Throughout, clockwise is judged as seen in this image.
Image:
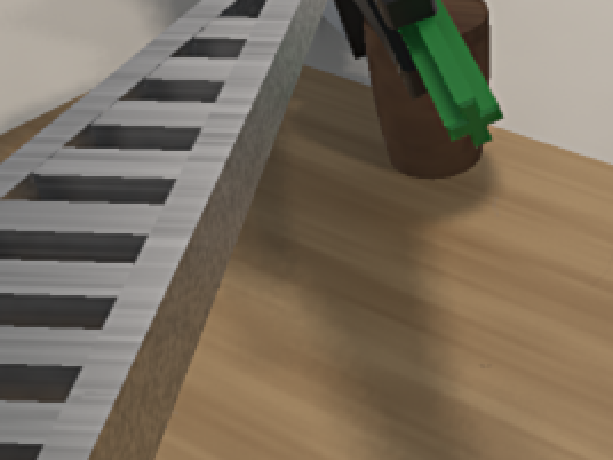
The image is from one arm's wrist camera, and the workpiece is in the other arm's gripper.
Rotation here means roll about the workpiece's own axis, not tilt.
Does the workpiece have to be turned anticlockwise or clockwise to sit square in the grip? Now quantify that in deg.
clockwise, 4.8 degrees
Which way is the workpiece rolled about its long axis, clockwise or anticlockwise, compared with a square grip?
anticlockwise
